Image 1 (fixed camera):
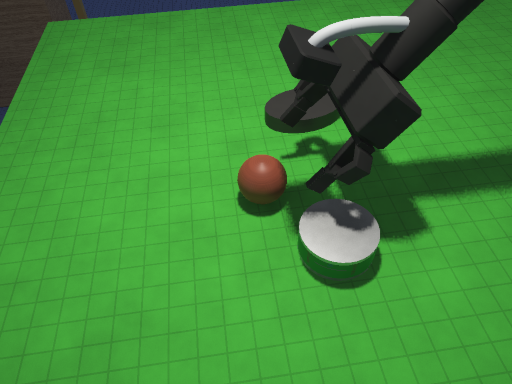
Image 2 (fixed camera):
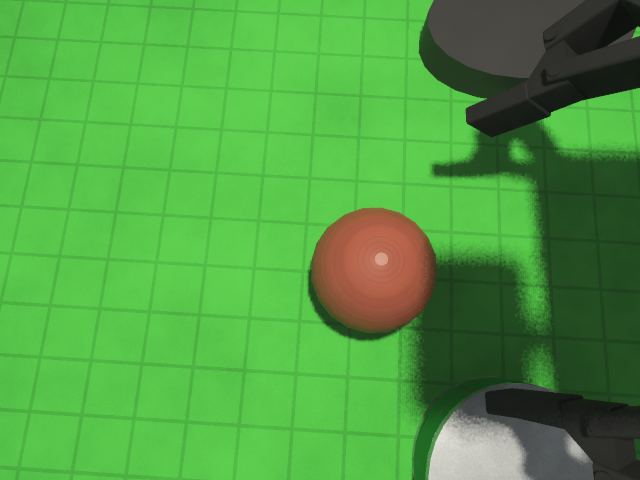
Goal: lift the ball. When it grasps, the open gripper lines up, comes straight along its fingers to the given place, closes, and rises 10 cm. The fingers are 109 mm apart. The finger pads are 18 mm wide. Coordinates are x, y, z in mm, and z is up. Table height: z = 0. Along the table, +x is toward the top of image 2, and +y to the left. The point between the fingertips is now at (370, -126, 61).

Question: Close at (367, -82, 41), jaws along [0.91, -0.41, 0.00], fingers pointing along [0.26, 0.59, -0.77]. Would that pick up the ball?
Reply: Yes
